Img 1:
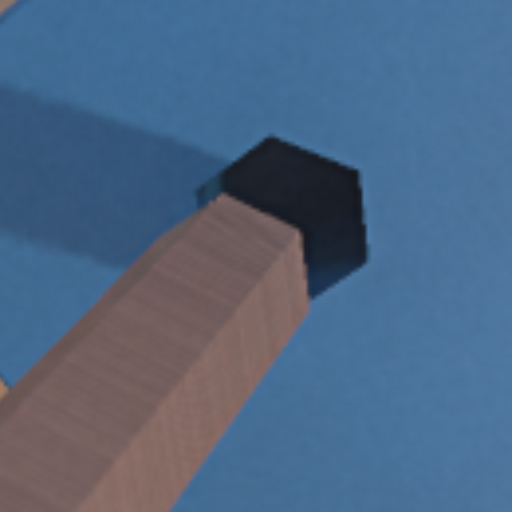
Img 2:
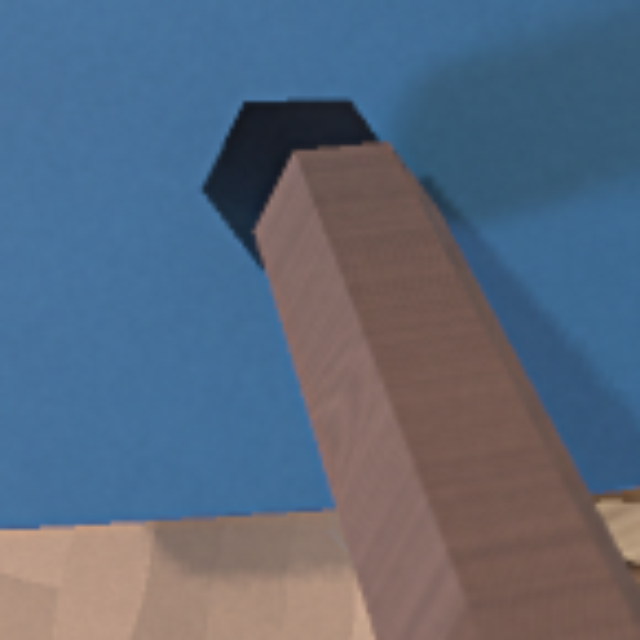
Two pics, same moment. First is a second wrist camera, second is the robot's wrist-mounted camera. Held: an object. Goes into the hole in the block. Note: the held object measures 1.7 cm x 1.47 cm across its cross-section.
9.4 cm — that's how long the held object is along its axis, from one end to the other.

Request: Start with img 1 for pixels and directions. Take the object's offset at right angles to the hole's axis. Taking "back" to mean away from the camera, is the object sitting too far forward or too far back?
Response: too far back

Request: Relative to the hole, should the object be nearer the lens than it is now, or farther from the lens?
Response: Nearer

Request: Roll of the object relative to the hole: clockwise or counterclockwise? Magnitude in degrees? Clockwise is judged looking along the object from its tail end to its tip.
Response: 0°

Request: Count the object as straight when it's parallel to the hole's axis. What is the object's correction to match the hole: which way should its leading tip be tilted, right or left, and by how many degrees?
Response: Left, 11 degrees

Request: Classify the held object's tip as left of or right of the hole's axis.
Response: left

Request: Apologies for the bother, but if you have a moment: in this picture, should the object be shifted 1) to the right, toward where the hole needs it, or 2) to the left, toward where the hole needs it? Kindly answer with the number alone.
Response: 1

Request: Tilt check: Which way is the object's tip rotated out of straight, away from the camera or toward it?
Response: The tip is rotated 7° toward the camera.

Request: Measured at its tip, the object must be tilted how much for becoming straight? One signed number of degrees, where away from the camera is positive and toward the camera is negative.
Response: +7°
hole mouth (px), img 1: [281, 225]
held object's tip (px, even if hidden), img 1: [235, 271]
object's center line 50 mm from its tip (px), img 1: [41, 503]
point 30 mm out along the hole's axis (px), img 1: [257, 321]
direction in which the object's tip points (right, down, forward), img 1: [0.44, -0.42, 0.79]
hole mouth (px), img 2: [305, 185]
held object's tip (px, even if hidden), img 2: [347, 218]
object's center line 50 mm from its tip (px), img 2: [456, 482]
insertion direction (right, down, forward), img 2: [-0.15, -0.38, 0.91]
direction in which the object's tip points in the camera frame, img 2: [-0.35, -0.43, 0.83]
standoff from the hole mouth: 8.9 mm
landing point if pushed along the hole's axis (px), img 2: [353, 190]
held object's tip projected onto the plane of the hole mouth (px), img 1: [243, 245]

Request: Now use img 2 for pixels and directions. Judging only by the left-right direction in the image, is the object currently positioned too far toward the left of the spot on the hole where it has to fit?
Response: No

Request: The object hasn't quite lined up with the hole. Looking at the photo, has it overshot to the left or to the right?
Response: It has overshot to the right.
